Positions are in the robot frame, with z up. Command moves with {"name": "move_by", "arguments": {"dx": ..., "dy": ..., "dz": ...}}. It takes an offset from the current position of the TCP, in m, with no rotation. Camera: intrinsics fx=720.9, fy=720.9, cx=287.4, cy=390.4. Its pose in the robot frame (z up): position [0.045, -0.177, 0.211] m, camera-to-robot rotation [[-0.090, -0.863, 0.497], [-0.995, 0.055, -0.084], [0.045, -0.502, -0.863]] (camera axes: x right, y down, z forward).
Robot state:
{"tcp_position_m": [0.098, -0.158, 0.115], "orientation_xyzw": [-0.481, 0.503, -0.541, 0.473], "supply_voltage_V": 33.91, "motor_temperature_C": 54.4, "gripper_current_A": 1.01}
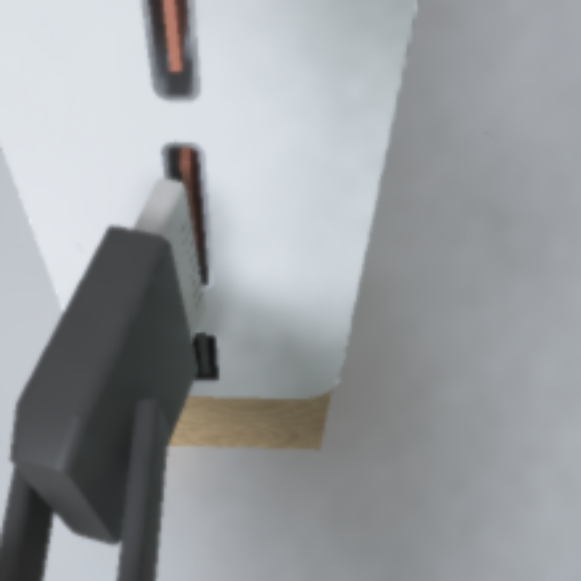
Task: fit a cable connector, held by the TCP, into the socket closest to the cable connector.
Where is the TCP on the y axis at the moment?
-0.158
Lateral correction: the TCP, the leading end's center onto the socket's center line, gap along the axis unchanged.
{"name": "move_by", "arguments": {"dx": 0.000, "dy": -0.001, "dz": 0.002}}
